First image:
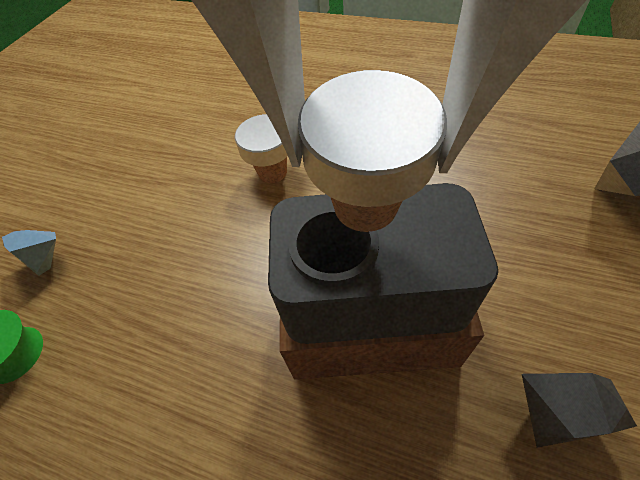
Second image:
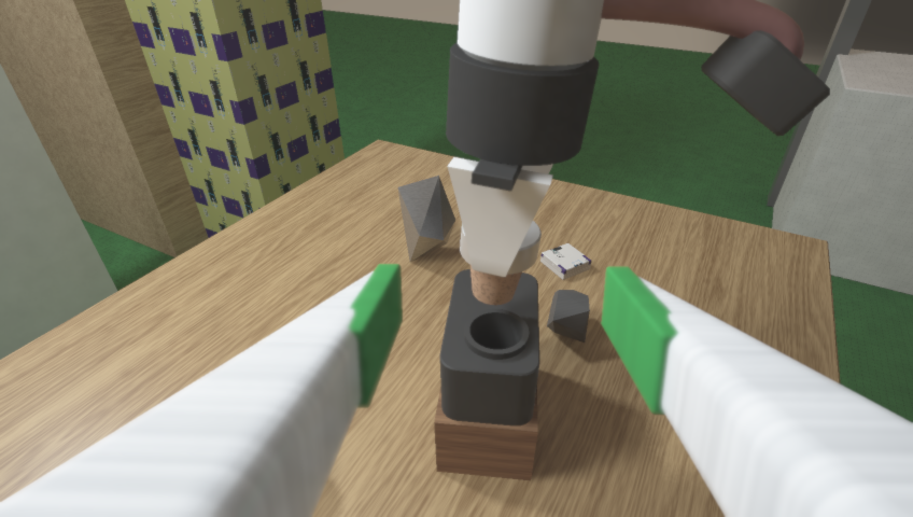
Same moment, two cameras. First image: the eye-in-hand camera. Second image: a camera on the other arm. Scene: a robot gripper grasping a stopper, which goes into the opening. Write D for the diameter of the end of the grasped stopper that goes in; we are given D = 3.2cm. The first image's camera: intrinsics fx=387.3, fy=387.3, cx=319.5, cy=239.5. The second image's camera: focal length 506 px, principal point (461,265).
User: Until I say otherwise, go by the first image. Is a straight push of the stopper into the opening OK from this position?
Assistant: Not yet. Swing the stopper's upper end 3.7 deg to the far side, pivoting on its bottom. Shift the stopper 14.0 mm left and 4.4 mm to the near side. Then slide it straight in.
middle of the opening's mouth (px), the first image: (333,240)
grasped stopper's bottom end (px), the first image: (365,205)
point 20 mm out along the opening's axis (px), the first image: (330,212)
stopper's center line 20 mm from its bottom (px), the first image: (367,172)
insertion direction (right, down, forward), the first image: [0.08, 0.56, 0.82]
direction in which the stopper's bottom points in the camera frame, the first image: [0.06, 0.51, 0.86]
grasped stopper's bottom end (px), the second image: (493,291)
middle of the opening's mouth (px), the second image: (496,330)
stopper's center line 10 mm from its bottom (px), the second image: (494,278)
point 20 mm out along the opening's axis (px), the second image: (497,305)
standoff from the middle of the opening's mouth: 18.3 mm
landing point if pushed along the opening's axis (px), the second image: (492,314)
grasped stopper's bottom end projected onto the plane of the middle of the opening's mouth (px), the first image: (365,231)
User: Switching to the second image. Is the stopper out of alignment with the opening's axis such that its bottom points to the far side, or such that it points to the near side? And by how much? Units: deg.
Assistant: 0.8 deg to the near side
